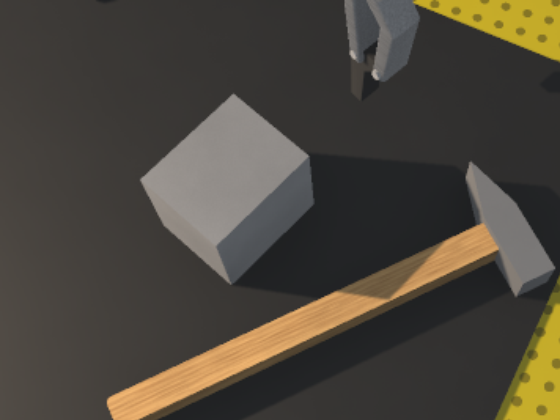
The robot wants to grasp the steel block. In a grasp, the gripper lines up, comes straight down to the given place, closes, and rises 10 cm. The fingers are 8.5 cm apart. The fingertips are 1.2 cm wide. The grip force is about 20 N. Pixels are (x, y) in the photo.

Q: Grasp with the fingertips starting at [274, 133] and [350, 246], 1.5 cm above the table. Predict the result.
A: It slips out as the fingers close.
